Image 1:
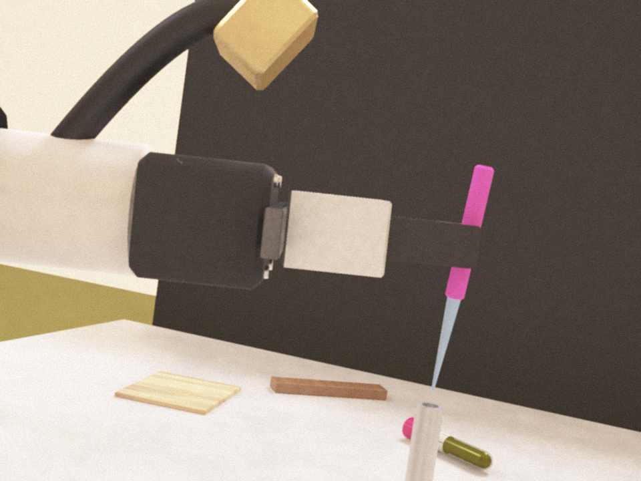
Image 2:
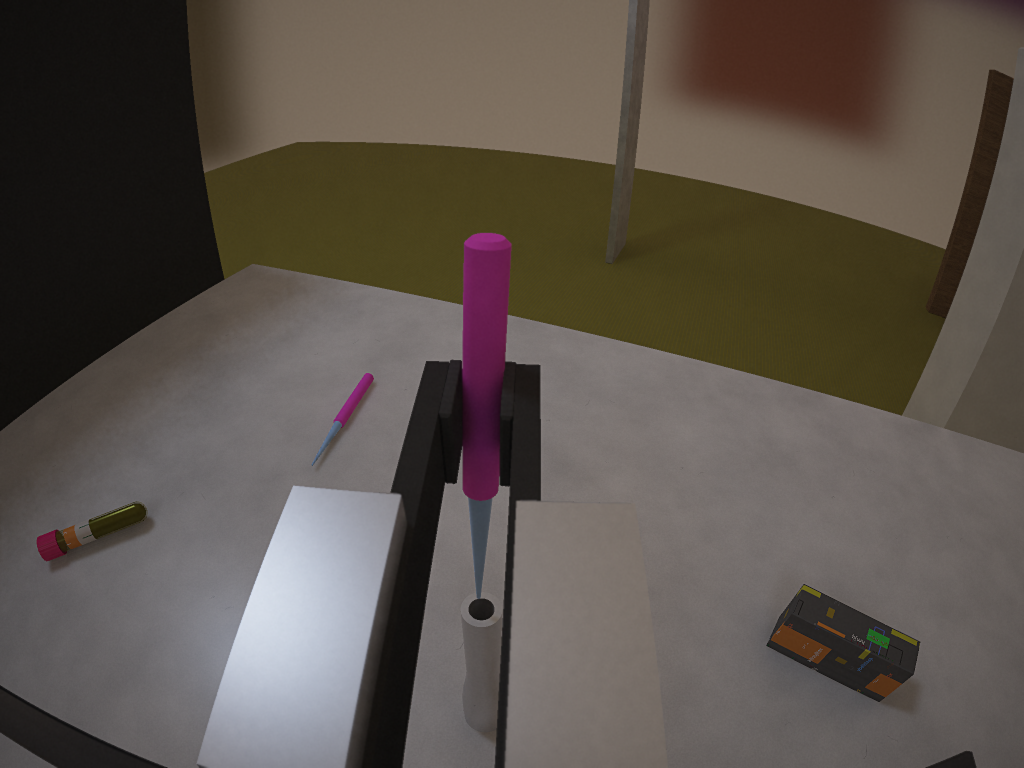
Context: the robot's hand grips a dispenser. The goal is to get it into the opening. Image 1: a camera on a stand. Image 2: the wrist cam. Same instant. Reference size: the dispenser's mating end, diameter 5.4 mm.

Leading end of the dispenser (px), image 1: [432, 389]
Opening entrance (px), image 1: [430, 405]
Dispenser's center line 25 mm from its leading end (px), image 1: [446, 329]
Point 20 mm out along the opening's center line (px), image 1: [438, 356]
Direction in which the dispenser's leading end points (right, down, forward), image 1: [-0.21, 0.97, 0.09]
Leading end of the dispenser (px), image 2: [478, 597]
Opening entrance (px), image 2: [481, 609]
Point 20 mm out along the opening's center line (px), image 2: [480, 567]
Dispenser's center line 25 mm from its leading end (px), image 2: [479, 532]
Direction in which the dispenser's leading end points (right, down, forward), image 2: [-0.05, 0.85, 0.52]
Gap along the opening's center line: 6.2 mm
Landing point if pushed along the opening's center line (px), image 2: [479, 609]
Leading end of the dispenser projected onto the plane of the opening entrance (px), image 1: [430, 404]

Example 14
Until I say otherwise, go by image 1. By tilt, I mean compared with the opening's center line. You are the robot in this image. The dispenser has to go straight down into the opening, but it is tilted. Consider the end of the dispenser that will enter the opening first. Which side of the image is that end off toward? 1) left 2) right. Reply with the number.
1

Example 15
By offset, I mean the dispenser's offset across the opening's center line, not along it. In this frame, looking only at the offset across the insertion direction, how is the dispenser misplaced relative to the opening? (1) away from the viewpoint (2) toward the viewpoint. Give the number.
1

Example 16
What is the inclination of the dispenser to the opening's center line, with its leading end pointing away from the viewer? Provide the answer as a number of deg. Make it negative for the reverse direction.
0

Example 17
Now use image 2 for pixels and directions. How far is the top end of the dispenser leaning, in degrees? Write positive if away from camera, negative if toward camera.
+4°

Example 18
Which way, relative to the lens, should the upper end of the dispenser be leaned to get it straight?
Toward the lens
